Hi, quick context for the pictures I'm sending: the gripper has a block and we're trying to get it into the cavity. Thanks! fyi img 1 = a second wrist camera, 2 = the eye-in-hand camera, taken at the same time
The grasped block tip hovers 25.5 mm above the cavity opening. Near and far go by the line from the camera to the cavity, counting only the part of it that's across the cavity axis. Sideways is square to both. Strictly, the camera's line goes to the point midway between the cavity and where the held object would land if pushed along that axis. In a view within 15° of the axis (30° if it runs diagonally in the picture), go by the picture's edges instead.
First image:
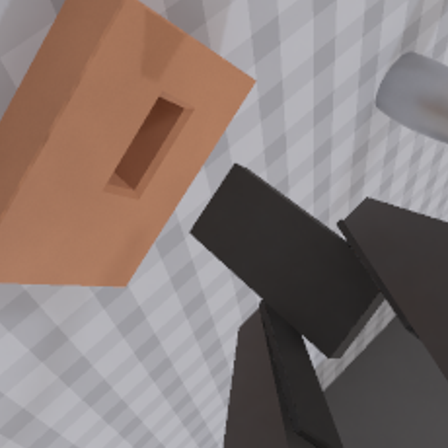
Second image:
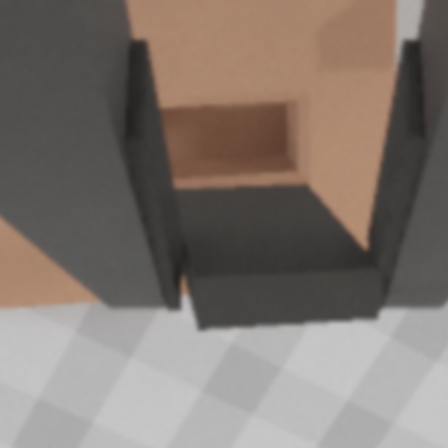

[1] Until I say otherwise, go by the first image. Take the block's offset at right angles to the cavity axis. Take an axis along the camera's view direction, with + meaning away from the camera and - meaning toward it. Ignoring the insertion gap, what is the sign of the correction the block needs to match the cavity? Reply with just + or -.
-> -

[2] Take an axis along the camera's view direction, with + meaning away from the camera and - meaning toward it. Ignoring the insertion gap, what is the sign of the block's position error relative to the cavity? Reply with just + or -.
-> +

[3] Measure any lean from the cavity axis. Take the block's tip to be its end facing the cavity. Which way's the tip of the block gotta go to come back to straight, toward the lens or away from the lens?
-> Toward

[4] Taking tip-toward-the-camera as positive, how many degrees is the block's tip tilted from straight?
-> -3 degrees

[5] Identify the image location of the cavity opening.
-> (149,148)

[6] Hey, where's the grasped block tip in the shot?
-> (218,200)

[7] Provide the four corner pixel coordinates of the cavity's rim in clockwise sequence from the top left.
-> (162,98), (188,111), (138,193), (109,186)

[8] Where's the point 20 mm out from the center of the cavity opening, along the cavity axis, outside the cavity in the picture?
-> (196,186)

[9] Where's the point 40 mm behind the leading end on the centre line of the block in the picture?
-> (332,293)

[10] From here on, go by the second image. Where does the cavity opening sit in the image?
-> (221,143)

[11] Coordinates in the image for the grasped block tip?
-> (238,206)

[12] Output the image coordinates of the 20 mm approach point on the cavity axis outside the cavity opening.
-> (234,171)

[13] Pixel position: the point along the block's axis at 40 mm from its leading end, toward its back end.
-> (277,277)

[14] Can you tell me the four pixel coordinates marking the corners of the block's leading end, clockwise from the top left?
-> (168,188), (306,182), (306,224), (170,230)

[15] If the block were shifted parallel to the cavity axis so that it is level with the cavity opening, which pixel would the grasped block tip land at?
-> (222,167)

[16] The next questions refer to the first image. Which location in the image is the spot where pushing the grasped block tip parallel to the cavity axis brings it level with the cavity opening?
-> (158,152)

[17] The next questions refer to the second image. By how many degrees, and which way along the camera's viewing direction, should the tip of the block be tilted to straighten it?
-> 3° toward the camera

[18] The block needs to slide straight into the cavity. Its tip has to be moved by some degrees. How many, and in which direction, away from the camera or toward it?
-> 3 degrees, toward the camera.

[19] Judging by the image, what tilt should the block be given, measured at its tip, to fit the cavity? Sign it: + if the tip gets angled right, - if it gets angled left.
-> 2°
